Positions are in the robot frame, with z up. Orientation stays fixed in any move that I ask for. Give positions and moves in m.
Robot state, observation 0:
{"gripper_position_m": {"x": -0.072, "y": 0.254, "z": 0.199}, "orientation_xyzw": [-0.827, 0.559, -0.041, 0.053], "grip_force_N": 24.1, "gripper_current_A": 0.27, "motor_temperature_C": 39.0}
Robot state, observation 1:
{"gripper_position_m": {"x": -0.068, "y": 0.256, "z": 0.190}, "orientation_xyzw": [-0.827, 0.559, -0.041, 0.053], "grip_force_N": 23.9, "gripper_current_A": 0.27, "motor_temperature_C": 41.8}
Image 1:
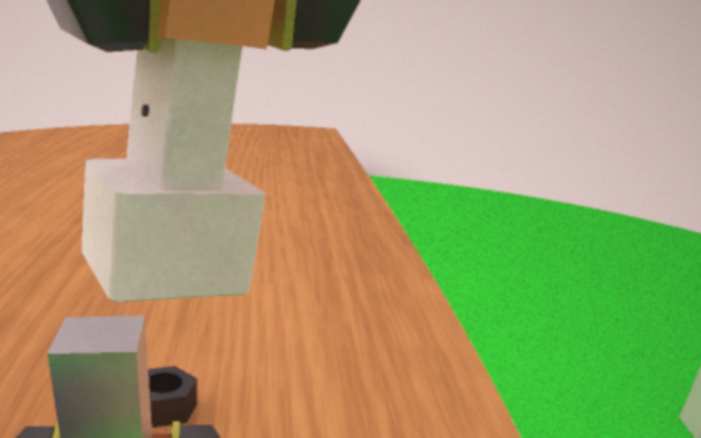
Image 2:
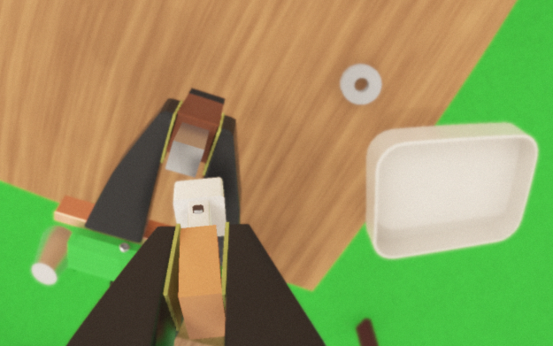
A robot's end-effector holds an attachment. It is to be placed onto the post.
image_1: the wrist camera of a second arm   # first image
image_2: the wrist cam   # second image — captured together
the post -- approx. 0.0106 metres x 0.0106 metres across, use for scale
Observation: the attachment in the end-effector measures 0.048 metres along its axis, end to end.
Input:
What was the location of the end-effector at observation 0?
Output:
{"x": -0.072, "y": 0.254, "z": 0.199}
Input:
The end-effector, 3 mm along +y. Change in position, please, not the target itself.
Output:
{"x": 0.000, "y": 0.003, "z": 0.000}
